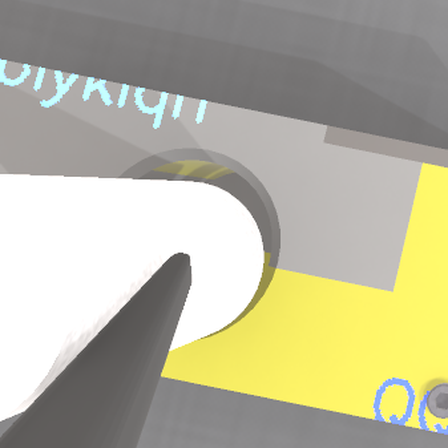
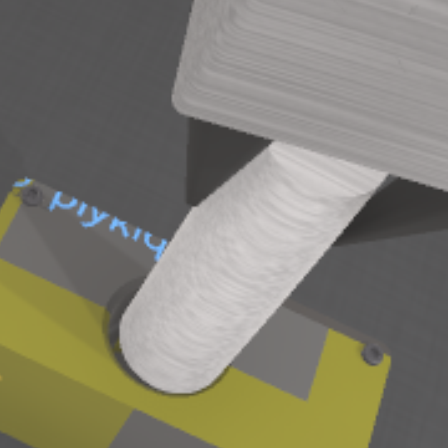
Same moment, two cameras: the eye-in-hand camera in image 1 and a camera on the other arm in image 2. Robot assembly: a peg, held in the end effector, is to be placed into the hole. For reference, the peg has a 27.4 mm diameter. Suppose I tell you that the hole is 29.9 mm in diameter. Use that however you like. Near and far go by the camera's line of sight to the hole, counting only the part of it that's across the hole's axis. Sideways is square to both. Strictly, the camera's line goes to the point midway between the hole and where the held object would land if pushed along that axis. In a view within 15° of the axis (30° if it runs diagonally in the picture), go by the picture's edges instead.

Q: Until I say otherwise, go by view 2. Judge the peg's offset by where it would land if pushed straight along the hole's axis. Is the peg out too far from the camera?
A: No

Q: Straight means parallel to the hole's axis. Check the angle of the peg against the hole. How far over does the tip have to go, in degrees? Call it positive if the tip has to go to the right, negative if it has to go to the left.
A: +3°

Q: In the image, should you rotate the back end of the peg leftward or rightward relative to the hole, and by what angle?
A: Leftward, 3°

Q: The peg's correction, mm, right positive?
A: -2 mm
